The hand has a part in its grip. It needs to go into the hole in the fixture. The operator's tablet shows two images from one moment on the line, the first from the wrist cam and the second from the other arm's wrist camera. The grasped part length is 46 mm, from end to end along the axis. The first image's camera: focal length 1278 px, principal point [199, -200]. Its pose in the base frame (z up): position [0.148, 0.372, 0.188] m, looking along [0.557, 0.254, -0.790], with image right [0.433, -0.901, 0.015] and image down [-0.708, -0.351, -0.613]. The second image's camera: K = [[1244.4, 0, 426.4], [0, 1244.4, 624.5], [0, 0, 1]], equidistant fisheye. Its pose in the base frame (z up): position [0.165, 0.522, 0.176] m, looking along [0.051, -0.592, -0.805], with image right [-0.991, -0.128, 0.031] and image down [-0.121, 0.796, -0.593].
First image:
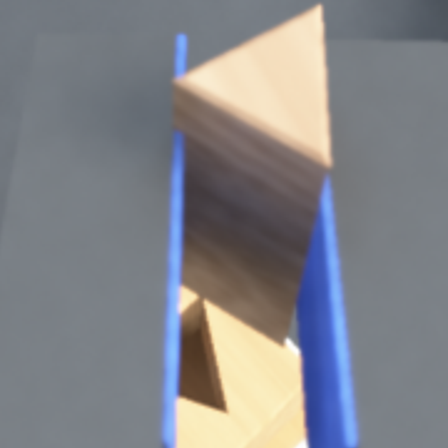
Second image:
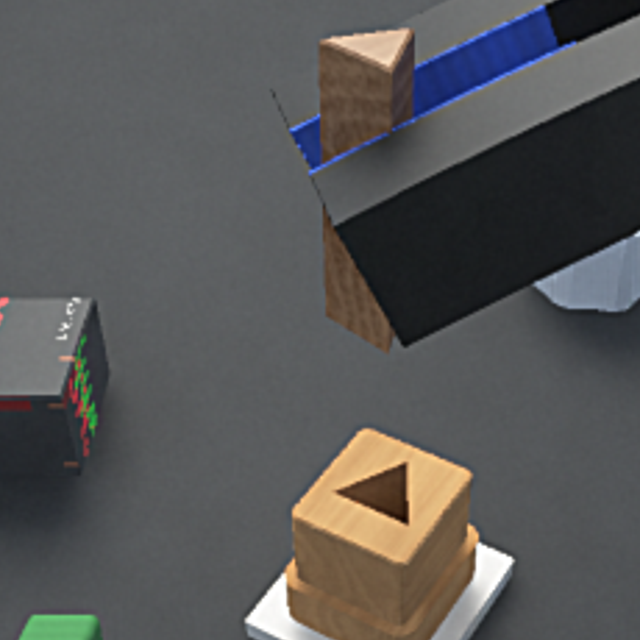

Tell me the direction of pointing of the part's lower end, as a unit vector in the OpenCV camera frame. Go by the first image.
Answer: [-0.02, 0.61, 0.79]

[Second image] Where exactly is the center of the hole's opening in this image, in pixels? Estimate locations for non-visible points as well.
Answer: [382, 492]

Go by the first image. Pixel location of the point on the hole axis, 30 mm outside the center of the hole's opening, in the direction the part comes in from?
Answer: [183, 278]

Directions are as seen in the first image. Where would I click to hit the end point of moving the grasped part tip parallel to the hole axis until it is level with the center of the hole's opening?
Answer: [234, 362]

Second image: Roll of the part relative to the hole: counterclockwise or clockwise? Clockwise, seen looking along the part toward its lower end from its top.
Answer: clockwise

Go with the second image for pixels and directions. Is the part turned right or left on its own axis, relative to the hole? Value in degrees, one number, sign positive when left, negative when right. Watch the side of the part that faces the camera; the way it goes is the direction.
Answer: 13

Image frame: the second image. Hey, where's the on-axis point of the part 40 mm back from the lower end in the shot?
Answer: [374, 85]

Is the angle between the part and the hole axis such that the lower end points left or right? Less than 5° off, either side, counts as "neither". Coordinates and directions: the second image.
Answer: neither

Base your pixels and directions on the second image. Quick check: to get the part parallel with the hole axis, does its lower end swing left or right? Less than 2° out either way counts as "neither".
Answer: neither

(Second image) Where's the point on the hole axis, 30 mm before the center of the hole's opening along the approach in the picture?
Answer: [384, 350]

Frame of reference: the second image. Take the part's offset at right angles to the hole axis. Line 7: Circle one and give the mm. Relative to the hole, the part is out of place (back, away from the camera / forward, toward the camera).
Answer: Back, away from the camera, 6.0 mm

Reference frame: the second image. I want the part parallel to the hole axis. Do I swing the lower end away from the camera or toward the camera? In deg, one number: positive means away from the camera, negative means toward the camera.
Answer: 0

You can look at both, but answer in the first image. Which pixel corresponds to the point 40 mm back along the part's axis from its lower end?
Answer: [269, 114]

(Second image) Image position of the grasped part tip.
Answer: [373, 325]

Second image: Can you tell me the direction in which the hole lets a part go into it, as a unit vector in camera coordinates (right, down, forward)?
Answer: [-0.03, 0.59, 0.80]

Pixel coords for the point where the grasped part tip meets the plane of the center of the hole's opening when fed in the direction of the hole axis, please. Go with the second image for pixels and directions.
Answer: [373, 465]

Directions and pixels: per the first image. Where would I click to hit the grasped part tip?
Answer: [245, 283]

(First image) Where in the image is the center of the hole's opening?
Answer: [181, 359]
